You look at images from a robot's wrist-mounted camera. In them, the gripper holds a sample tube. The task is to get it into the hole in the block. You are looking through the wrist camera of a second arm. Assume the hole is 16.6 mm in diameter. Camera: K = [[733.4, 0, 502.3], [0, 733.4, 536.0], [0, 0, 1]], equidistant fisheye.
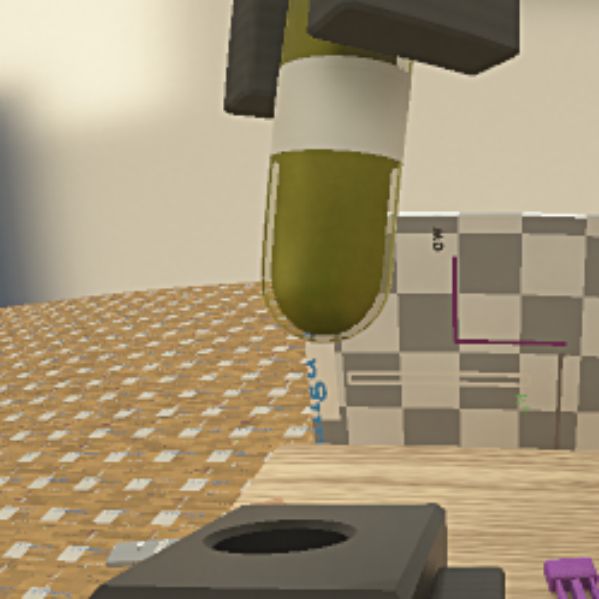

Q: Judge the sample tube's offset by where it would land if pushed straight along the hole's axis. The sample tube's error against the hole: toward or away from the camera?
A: Toward
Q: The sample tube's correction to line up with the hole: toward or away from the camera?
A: Away
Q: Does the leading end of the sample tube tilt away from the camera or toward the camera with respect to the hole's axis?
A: away
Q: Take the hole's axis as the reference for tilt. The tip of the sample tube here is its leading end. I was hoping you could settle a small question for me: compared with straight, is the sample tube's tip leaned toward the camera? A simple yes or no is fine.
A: No
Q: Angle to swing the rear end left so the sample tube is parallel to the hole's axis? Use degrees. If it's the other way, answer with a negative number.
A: 4
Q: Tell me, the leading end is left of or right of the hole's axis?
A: right
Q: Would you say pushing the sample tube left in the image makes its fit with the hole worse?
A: No
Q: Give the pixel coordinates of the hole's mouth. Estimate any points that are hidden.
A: [279, 535]
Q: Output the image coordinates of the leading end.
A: [322, 342]
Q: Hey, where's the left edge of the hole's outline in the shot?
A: [211, 539]
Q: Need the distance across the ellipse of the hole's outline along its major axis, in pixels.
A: 138
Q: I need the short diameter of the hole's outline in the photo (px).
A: 30
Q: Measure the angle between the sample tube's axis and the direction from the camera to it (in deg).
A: 85
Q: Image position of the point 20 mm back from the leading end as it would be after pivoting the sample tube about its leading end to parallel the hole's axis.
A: [323, 170]
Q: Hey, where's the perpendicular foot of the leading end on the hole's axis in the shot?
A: [272, 345]
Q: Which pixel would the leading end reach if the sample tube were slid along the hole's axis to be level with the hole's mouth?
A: [328, 536]
